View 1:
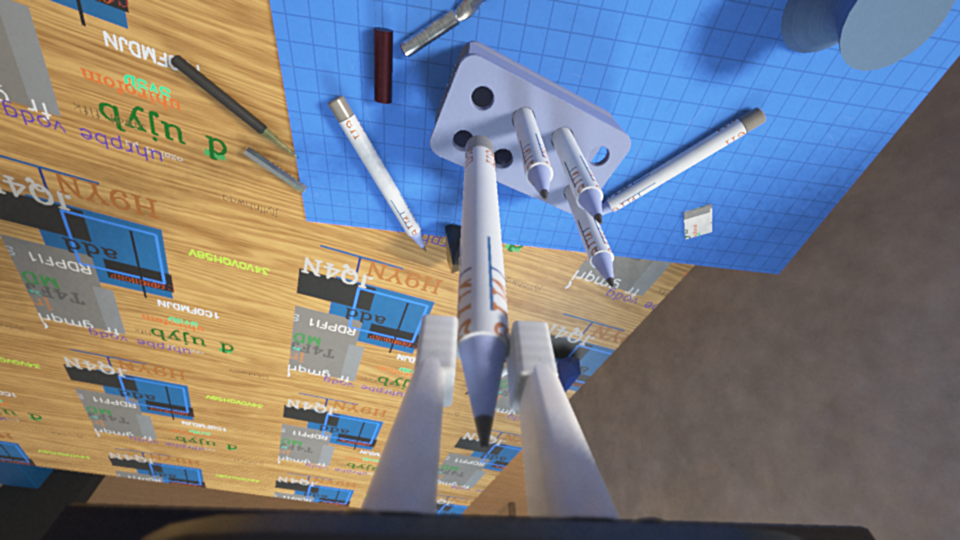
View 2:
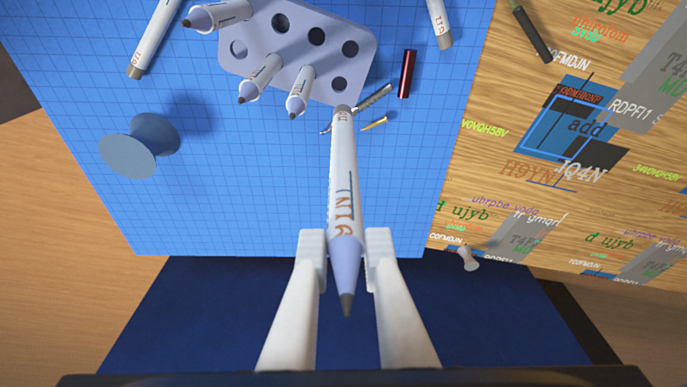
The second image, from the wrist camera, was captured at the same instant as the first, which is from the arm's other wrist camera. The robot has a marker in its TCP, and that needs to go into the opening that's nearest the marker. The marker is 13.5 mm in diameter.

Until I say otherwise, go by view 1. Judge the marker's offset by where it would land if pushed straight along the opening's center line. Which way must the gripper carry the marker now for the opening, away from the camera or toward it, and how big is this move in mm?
Toward the camera, 1.5 mm.

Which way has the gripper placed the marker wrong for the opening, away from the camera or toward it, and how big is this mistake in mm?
Away from the camera, 1.5 mm.

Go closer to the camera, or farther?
Closer.

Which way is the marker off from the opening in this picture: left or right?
left
